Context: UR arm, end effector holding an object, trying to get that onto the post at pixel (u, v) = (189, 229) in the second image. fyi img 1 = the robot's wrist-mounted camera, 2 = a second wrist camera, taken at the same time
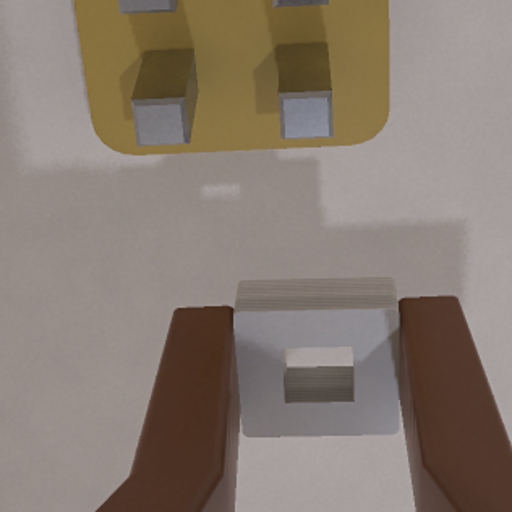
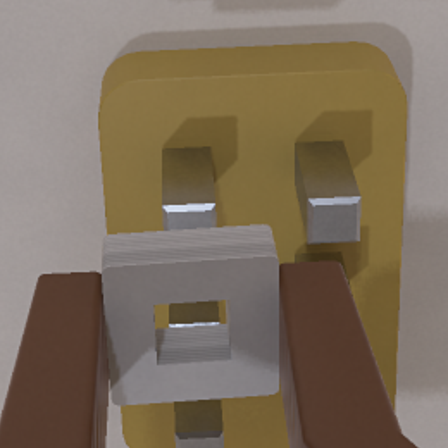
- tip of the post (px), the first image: [306, 117]
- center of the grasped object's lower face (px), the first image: [318, 340]
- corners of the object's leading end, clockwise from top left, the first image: [236, 278], [395, 275], [396, 397], [246, 400]
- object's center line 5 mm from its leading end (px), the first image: [318, 365]
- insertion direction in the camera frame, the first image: [-0.03, -0.42, 0.91]
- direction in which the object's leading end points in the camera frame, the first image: [0.01, -0.41, 0.91]
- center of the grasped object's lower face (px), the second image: [189, 297]
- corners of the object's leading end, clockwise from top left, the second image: [101, 233], [271, 222], [272, 357], [112, 368]
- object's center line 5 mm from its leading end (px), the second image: [192, 323]
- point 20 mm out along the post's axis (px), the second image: [193, 307]
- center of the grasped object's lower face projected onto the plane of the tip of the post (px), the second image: [184, 153]
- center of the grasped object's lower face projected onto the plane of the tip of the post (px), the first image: [312, 192]
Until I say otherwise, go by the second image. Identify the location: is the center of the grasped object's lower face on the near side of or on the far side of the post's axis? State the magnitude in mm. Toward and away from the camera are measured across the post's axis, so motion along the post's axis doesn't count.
near side, 14.6 mm
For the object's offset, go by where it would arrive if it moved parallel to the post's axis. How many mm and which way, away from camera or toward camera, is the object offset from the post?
14.6 mm toward the camera.
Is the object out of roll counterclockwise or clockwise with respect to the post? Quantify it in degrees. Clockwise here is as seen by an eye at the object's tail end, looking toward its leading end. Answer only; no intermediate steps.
0 degrees
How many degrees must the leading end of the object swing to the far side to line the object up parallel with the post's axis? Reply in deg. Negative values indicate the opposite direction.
1
